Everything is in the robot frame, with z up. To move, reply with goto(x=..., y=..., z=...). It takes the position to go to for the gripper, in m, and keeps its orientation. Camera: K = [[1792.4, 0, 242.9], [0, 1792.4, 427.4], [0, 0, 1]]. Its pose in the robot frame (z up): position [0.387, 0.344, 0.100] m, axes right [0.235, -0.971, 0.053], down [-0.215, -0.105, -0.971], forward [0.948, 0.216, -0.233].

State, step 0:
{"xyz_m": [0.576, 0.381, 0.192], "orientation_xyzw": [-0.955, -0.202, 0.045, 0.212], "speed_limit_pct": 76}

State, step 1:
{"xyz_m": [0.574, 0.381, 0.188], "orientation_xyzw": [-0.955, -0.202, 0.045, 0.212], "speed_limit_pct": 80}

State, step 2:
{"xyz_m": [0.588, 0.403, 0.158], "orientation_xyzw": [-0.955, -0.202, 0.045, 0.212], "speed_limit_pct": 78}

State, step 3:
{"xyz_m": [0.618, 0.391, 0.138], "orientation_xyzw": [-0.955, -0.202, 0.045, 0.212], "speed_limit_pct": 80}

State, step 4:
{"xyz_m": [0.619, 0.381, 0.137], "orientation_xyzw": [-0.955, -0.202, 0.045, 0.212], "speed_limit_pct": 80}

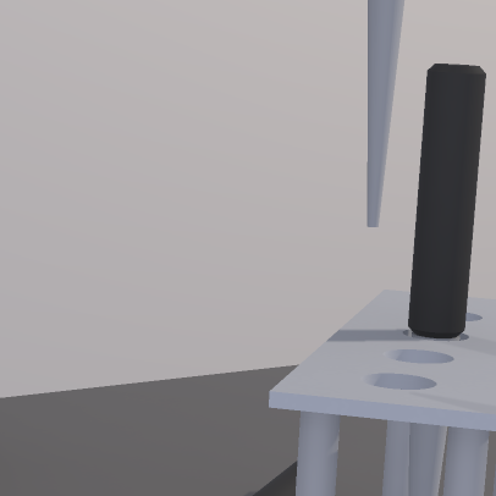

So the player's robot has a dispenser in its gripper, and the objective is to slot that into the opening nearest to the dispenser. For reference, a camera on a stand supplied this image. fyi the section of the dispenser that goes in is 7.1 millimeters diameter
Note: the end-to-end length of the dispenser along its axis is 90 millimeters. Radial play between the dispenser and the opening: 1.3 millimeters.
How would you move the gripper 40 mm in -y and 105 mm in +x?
goto(x=0.724, y=0.341, z=0.137)
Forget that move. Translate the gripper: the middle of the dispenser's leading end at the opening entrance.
goto(x=0.620, y=0.376, z=0.118)
